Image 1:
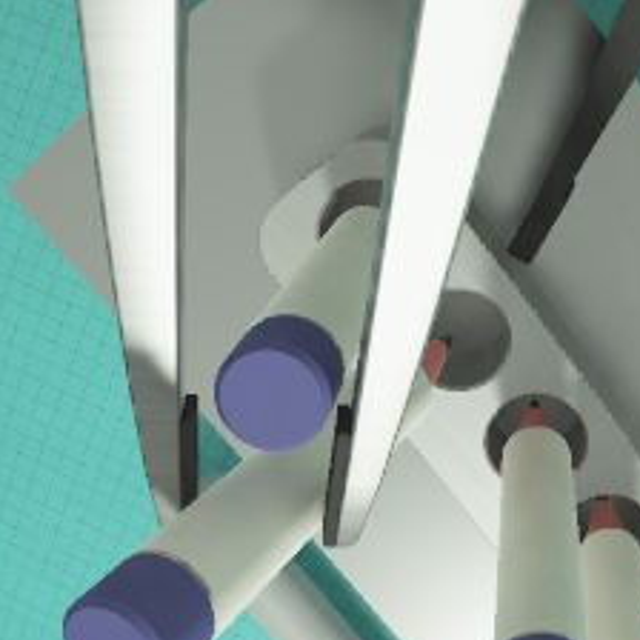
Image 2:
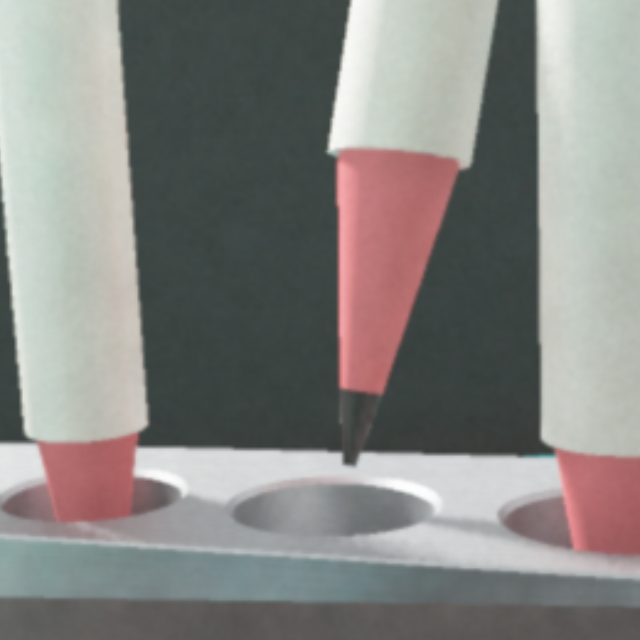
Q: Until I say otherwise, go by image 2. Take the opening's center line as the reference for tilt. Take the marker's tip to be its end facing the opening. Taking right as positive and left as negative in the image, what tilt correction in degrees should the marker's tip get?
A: 11°
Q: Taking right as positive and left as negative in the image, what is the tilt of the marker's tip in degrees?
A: -11°
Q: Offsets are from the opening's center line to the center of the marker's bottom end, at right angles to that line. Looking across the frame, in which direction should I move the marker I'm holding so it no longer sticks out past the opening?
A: To the left.
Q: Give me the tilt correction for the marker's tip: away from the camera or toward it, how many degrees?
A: Away from the camera, 9°
